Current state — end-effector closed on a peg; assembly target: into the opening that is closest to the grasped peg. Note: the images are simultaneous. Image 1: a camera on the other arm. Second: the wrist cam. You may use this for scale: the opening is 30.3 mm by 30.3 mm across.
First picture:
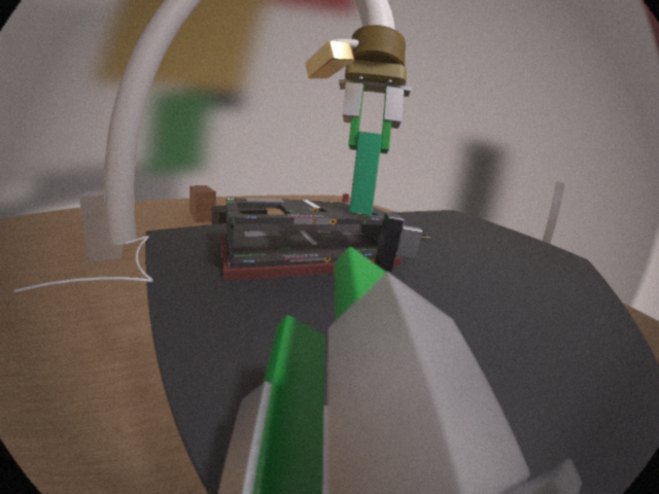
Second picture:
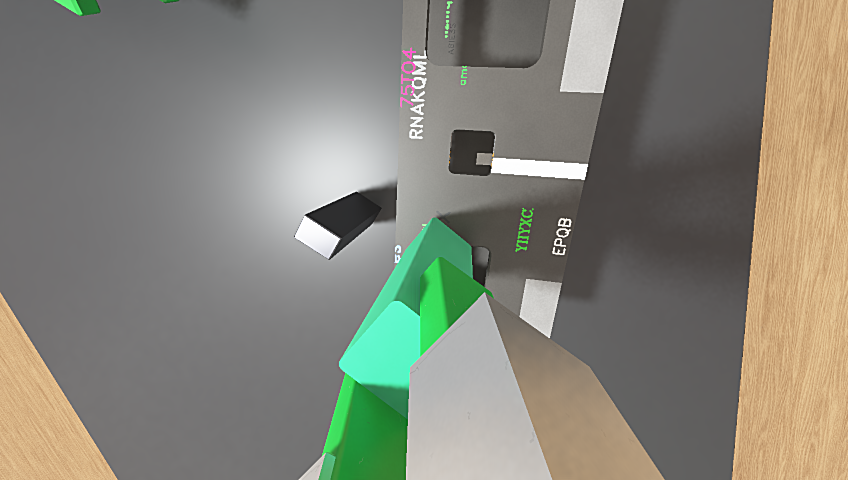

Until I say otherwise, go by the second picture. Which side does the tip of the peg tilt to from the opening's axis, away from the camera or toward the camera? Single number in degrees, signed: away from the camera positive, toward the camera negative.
2
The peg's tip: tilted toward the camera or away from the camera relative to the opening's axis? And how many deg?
2° away
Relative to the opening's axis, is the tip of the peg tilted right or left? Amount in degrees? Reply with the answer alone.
1° left
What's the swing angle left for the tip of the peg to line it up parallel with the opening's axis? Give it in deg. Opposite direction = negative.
-1
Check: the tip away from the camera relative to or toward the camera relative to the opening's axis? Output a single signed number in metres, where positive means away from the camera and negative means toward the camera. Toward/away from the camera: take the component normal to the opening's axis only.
-0.0109
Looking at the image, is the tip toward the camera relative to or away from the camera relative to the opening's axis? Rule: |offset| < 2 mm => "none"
toward
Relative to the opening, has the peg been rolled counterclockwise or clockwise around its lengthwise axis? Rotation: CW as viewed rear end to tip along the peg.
clockwise
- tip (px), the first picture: (360, 211)
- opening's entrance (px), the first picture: (363, 211)
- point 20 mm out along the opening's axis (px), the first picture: (365, 196)
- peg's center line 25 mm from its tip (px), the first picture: (363, 190)
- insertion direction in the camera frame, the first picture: [-0.14, 0.94, 0.30]
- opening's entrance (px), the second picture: (459, 271)
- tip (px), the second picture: (437, 249)
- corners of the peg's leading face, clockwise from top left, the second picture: (434, 215), (473, 247), (441, 282), (403, 252)
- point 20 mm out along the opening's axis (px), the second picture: (457, 287)
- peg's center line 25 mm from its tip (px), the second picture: (432, 266)
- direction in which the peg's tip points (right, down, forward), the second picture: [0.14, -0.27, 0.95]
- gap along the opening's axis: 0.0031 m
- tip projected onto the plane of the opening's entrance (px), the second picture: (438, 247)
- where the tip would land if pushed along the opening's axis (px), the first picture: (360, 213)
